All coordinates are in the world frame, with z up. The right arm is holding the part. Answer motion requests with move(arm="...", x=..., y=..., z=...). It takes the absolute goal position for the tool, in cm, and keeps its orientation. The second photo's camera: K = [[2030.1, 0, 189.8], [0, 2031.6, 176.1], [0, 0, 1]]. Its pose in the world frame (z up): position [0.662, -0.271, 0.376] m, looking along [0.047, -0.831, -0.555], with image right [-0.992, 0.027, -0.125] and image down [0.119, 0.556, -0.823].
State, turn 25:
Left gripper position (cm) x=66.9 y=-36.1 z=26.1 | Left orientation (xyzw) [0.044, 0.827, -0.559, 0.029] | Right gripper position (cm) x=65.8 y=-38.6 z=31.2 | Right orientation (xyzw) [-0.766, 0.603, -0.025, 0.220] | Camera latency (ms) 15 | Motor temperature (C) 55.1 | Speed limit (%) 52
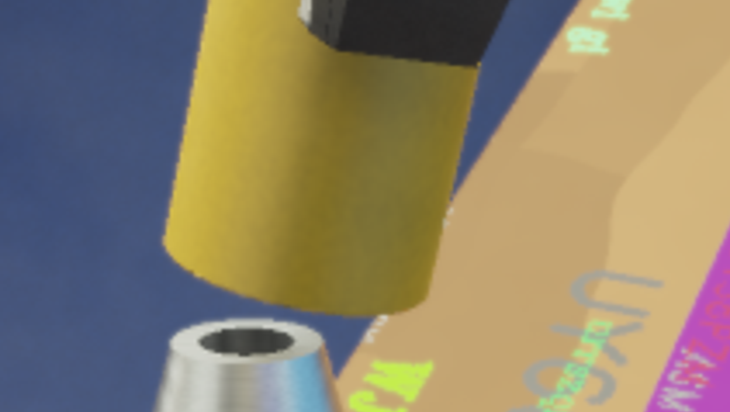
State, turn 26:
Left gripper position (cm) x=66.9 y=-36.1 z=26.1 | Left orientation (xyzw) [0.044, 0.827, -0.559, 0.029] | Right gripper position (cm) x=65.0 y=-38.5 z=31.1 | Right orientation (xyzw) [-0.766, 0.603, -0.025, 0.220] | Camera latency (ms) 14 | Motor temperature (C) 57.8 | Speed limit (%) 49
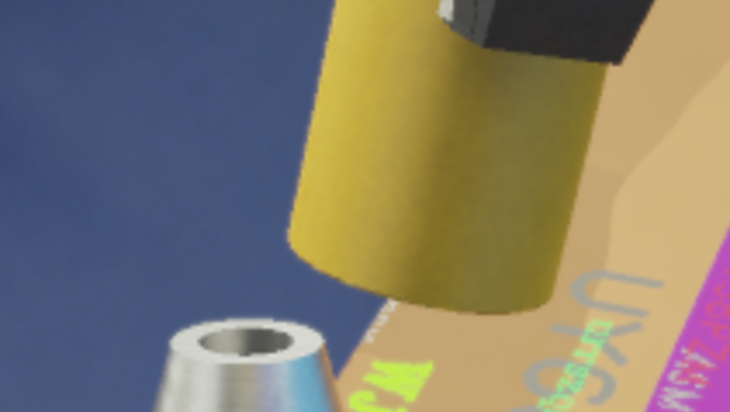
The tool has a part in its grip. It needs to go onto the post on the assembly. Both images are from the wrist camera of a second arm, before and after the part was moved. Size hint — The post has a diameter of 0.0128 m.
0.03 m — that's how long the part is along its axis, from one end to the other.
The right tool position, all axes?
x=65.0 y=-38.5 z=31.1
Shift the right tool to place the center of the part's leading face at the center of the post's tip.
move(arm="right", x=66.2, y=-38.1, z=31.0)
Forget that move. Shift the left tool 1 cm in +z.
move(arm="left", x=66.9, y=-36.1, z=27.1)
